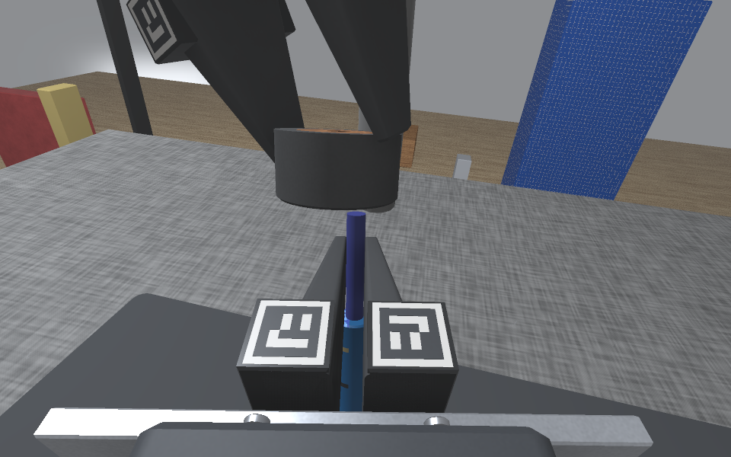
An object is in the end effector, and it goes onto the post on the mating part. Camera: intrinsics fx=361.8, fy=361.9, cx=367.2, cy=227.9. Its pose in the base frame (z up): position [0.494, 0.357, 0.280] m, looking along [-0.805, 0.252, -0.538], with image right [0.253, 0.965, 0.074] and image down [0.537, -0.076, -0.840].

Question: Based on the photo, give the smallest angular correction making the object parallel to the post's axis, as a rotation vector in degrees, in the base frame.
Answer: [1, -1, 0]
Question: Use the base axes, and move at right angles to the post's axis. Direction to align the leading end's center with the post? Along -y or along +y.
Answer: +y
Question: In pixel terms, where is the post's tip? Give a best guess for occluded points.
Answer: (356, 213)
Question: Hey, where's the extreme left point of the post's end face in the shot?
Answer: (346, 213)
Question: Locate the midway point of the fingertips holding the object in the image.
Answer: (339, 151)
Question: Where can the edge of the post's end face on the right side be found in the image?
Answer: (365, 213)
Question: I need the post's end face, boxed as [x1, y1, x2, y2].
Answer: [346, 211, 365, 215]
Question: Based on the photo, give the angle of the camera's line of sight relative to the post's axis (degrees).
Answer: 76
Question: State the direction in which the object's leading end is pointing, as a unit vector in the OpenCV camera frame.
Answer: [-0.04, 0.96, 0.29]
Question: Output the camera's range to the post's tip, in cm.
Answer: 11.7 cm
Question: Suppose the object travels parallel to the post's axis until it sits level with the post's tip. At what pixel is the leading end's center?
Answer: (337, 213)
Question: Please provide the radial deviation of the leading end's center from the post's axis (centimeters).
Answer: 0.6
